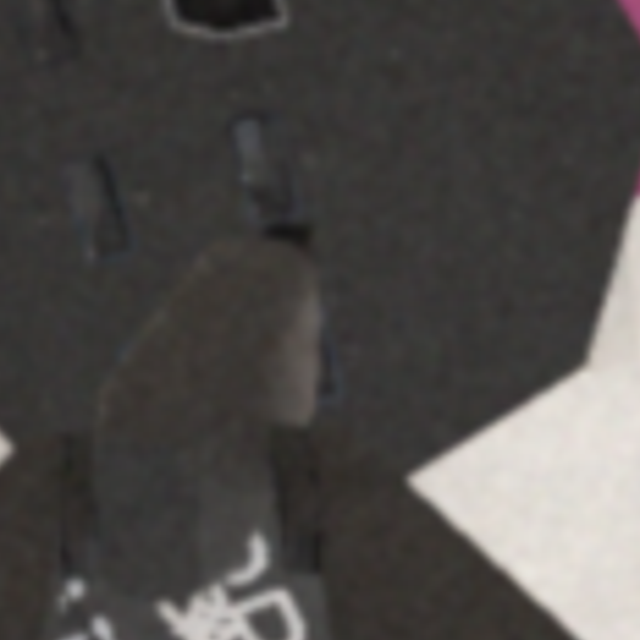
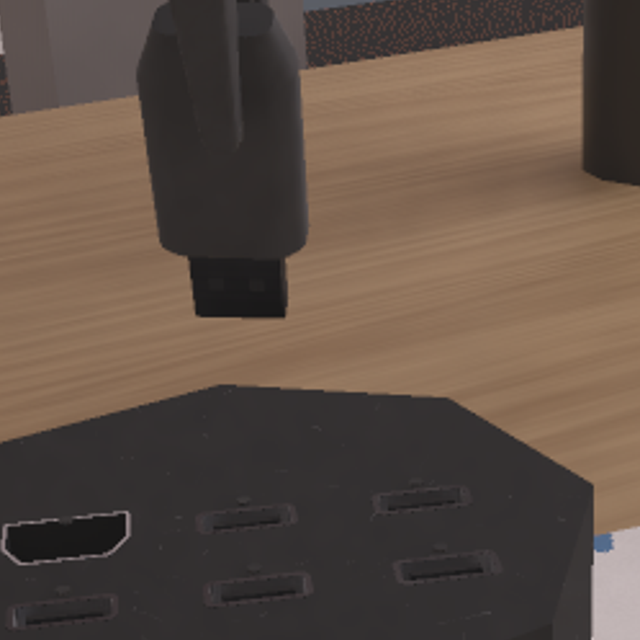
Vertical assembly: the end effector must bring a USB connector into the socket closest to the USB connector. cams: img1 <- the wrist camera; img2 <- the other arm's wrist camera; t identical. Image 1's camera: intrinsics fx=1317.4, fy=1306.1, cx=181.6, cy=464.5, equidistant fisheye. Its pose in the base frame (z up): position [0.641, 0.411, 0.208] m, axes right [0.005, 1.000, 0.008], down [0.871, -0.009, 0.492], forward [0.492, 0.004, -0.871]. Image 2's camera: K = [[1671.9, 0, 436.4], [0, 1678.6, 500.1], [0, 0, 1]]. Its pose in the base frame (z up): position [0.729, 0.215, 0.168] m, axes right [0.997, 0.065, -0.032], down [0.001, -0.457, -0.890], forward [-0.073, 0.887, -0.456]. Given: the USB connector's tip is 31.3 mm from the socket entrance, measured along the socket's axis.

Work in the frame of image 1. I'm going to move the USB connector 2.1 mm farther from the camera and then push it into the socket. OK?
No. That move goes the wrong way. Tilt the USB connector's tail end 19° right, pivoting on its tip. Roll it 13° counterclockwise, as seen from its tail end. Move the USB connector 2.1 mm closer to the camera. Then push it straight in.

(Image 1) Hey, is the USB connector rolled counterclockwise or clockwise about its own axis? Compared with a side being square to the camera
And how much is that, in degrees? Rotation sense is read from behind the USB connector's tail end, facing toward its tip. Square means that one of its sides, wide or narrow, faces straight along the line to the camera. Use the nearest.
counterclockwise, 27°
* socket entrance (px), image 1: [265, 168]
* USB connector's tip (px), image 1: [292, 280]
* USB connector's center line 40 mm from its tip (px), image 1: [158, 505]
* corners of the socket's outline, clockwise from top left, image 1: [232, 124], [274, 114], [297, 212], [256, 221]
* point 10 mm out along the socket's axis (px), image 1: [271, 193]
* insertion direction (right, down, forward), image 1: [-0.01, -0.49, 0.87]
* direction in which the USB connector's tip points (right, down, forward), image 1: [0.31, -0.52, 0.80]
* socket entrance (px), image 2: [246, 519]
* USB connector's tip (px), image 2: [242, 308]
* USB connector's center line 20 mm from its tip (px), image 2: [229, 182]
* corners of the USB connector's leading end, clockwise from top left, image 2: [199, 296], [288, 299], [285, 320], [195, 317]
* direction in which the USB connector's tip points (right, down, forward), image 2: [0.00, 0.70, 0.71]
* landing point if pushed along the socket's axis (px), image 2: [261, 517]
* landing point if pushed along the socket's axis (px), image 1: [269, 184]
